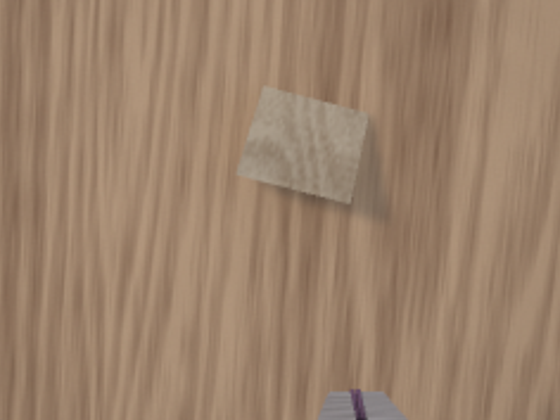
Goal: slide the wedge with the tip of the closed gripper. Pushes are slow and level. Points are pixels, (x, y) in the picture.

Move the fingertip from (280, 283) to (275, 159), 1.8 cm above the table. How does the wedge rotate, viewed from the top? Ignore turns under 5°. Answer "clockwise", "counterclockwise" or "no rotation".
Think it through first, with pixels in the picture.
In the picture, it goes mostly up.
The center of mass is at (302, 154).
The push's line passes left of the center of mass.
Pushing up, left of the center of mass, turns it clockwise.
Answer: clockwise
